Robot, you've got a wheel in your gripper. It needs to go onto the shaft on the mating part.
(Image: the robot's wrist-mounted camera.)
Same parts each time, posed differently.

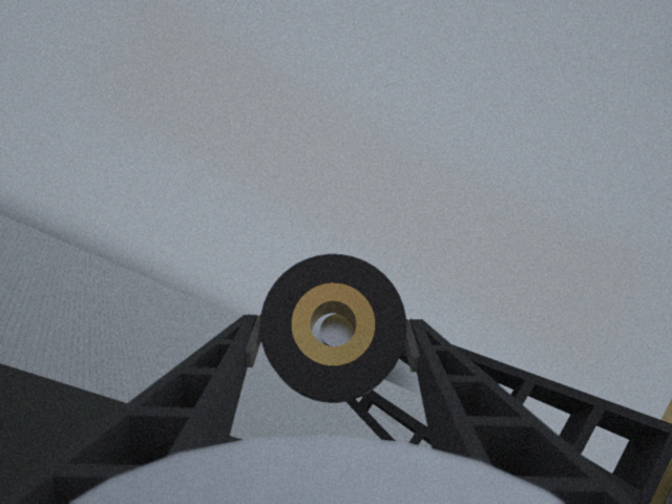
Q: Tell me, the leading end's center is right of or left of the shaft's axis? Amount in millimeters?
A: left, 1.2 mm
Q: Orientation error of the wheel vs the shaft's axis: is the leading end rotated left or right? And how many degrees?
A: 0°
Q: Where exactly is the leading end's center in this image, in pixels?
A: [333, 334]
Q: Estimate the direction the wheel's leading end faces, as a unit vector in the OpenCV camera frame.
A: [-0.01, 0.33, 0.95]

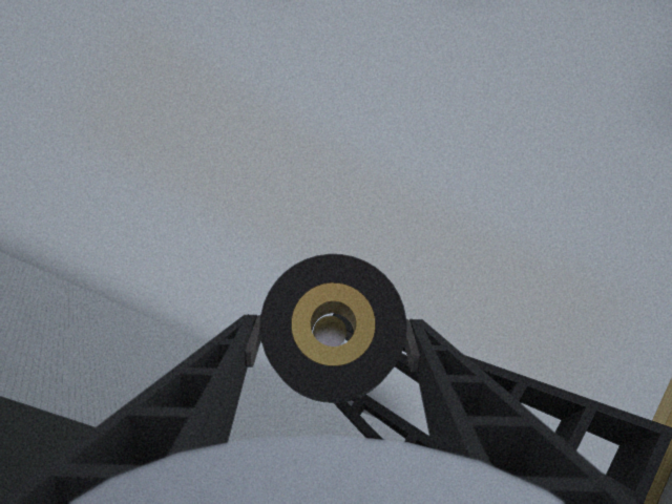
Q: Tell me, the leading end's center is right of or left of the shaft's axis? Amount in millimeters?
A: right, 0.9 mm
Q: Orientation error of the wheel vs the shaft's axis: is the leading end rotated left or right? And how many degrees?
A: right, 2°
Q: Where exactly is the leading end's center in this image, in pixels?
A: [333, 334]
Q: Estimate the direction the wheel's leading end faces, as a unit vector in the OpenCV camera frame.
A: [-0.01, 0.33, 0.95]

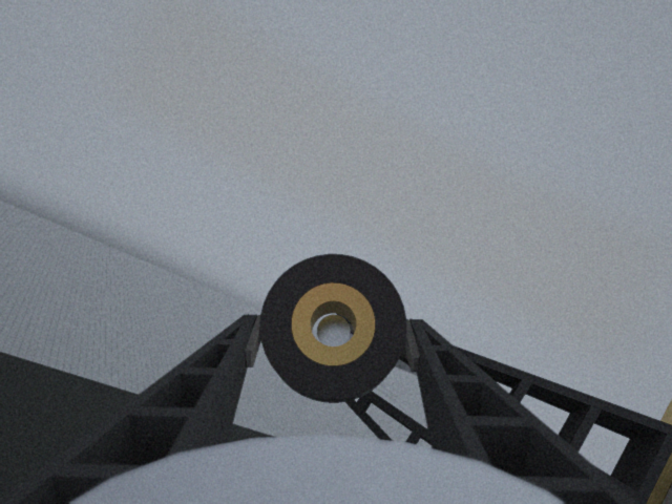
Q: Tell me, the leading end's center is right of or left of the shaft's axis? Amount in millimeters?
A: 0.0 mm
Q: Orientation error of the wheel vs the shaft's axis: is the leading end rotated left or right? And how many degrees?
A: left, 2°
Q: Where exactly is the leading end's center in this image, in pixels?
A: [333, 334]
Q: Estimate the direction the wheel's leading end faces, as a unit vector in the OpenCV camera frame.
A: [-0.01, 0.33, 0.95]

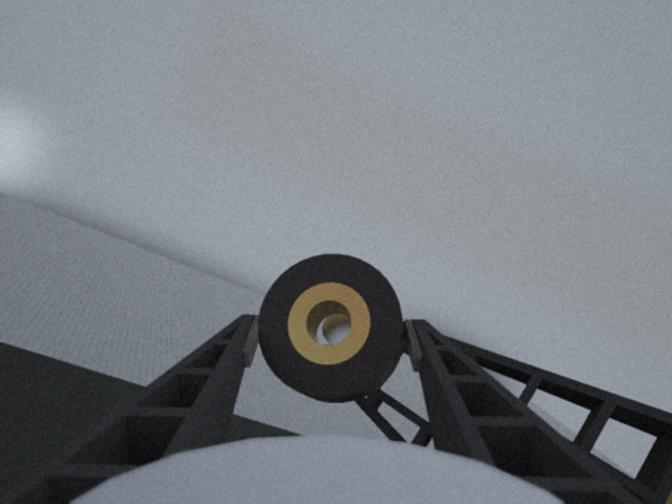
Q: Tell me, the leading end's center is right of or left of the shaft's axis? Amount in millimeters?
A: right, 0.4 mm
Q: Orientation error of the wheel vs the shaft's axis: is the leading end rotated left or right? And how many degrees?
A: right, 1°
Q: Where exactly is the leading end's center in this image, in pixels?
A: [337, 334]
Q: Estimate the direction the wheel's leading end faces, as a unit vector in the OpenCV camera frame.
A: [0.16, 0.34, 0.93]

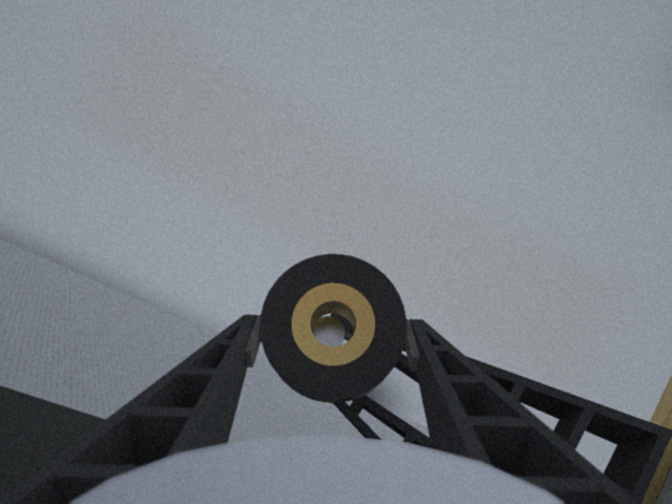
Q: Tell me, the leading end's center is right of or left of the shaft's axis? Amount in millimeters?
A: right, 1.4 mm
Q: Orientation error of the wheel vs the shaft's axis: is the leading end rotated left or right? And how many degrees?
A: right, 2°
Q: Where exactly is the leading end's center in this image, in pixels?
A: [333, 334]
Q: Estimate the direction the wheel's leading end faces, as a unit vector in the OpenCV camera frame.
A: [-0.01, 0.33, 0.95]

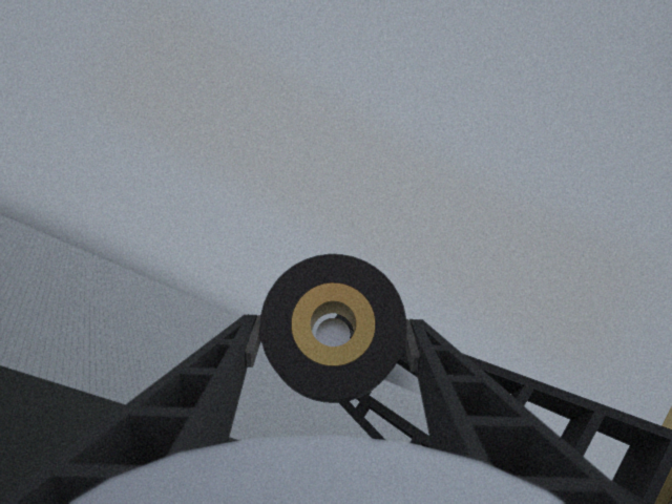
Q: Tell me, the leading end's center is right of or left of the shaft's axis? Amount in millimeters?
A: 0.0 mm
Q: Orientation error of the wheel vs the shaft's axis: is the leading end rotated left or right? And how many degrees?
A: 0°
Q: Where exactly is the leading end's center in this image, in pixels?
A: [333, 334]
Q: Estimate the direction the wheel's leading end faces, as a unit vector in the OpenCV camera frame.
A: [-0.01, 0.33, 0.95]

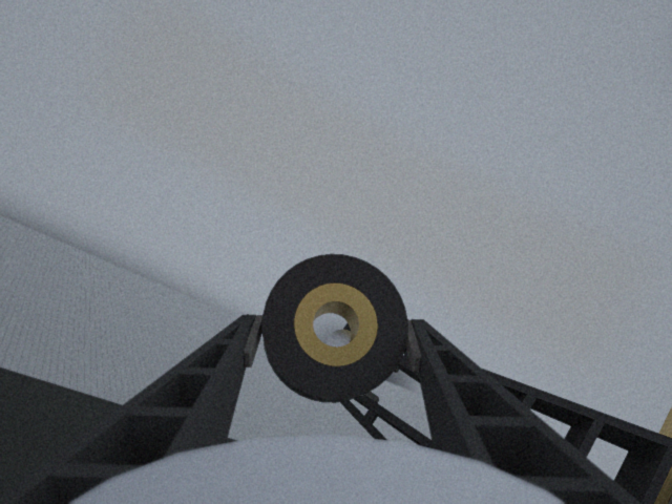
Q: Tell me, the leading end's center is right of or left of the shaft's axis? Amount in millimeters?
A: left, 3.8 mm
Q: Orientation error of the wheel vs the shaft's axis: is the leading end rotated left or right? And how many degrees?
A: left, 6°
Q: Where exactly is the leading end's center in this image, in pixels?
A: [330, 333]
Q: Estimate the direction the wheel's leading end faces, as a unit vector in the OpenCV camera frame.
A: [-0.11, 0.32, 0.94]
